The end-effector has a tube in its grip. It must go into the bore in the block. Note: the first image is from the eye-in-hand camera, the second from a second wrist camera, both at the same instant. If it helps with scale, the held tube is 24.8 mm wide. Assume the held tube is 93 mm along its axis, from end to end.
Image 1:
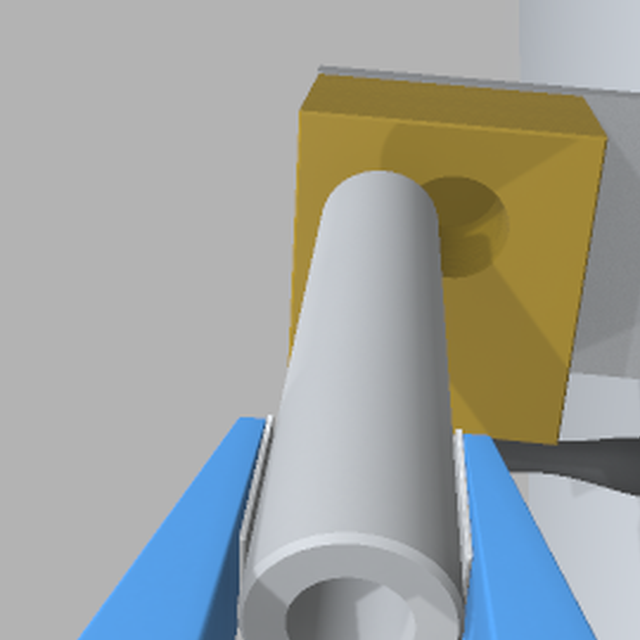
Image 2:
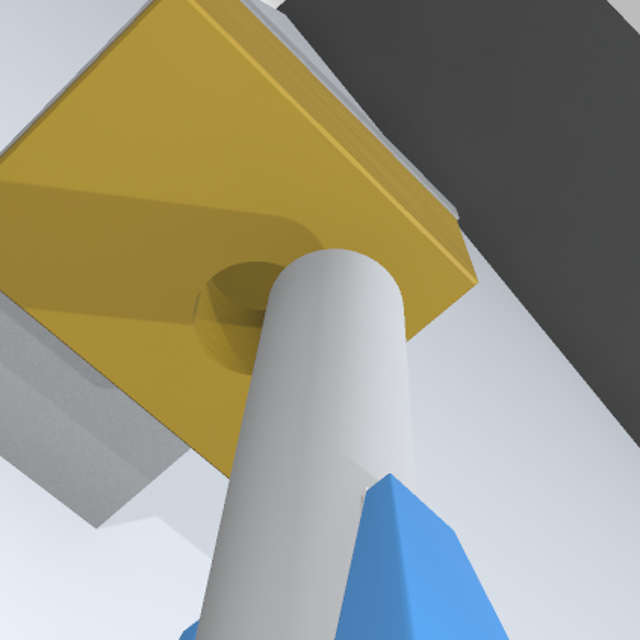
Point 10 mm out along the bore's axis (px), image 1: (454, 247)
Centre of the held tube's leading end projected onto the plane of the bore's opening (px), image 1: (382, 202)
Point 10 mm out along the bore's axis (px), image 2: (254, 345)
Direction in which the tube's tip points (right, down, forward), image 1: [0.03, -0.34, 0.94]
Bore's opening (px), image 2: (257, 319)
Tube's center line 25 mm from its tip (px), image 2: (330, 384)
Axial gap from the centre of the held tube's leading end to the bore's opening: 12 mm
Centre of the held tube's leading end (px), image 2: (335, 311)
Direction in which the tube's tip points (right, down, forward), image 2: [0.03, -0.34, 0.94]
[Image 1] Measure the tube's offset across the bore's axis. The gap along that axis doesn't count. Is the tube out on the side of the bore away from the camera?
No
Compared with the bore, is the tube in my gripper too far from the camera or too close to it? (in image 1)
It's too close to the camera.
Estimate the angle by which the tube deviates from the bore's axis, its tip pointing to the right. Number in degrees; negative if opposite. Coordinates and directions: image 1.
-2
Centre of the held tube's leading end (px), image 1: (379, 224)
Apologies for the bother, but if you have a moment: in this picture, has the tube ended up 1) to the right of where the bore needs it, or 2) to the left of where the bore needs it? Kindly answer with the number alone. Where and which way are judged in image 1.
2
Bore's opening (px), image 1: (453, 228)
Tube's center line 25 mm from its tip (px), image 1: (375, 286)
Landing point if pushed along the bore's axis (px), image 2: (334, 282)
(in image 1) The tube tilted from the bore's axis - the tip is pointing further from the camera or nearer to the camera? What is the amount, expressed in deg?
Nearer, 3°
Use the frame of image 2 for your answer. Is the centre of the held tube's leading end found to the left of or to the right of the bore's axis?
Right
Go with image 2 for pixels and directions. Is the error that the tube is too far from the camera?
No
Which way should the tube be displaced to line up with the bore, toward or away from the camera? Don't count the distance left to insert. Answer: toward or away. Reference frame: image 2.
away
